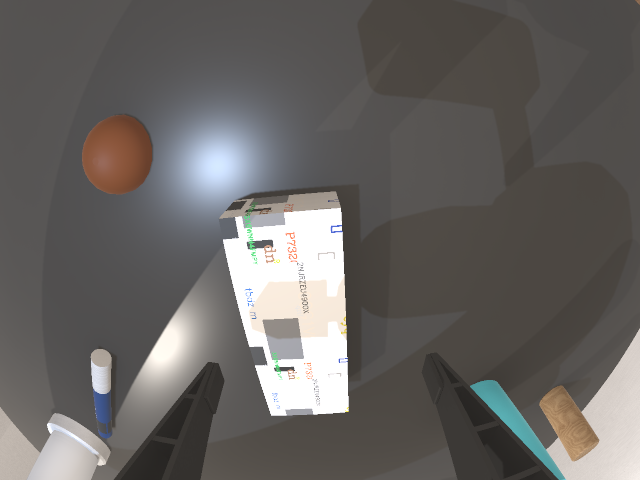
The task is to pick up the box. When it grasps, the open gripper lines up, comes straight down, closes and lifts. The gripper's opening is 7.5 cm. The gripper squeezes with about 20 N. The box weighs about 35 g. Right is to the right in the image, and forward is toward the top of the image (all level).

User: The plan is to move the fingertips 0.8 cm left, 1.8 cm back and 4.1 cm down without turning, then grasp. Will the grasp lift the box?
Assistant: Yes.
